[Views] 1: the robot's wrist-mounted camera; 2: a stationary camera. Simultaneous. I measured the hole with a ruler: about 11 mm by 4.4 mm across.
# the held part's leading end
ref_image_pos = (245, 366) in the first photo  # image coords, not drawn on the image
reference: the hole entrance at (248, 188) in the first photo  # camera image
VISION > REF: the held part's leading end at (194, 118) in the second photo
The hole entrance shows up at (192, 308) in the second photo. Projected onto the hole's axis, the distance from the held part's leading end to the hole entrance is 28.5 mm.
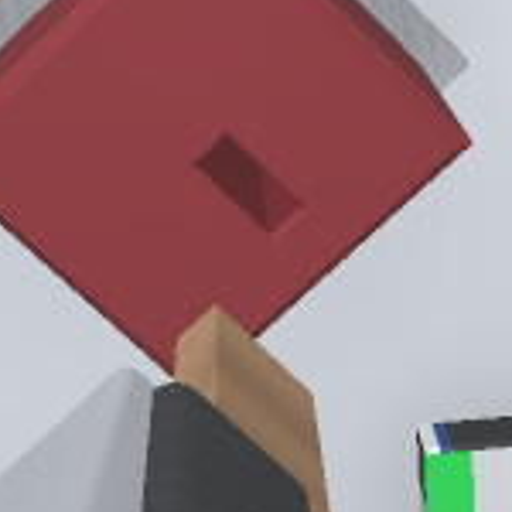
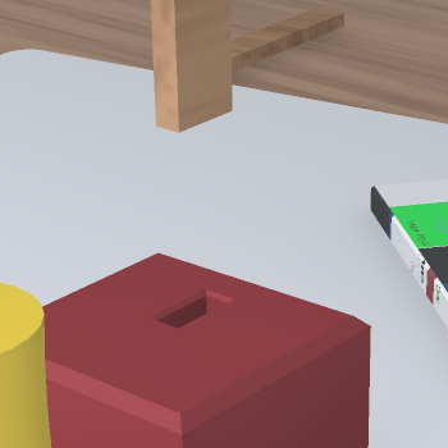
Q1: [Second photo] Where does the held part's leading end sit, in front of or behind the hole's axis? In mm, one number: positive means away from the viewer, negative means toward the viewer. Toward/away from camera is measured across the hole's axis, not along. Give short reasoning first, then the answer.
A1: The second photo: leading end at (194, 118), hole at (192, 308)
The first photo: leading end at (245, 366), hole at (248, 188)
Let g be the gap along the axis, d the offset away from the second photo's camera, and s the offset to the right in the second photo
s ≈ 1.4 mm
In the second photo it looks 25.2 mm out along the axis: 0.91 g + 0.42 d = 25.2
In the first photo it looks -1.8 mm across the axis (right is positive): 0.99 d - 0.16 s = -1.8
Solving: g = 28.4 mm, d = -1.6 mm
Answer: -1.6
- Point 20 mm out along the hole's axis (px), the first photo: (260, 291)
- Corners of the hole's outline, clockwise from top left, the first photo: (196, 167), (227, 138), (301, 209), (270, 237)
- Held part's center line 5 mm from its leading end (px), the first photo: (247, 408)
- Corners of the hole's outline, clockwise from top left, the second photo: (154, 317), (206, 291), (228, 299), (177, 325)
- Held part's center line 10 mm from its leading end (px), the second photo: (192, 44)
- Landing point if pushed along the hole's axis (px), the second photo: (202, 312)
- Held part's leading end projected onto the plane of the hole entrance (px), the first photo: (232, 201)

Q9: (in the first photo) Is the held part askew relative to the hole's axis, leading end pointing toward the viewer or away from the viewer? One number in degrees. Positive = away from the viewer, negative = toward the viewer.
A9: 0

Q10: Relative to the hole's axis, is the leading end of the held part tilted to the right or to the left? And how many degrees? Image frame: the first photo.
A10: Right, 1 degree
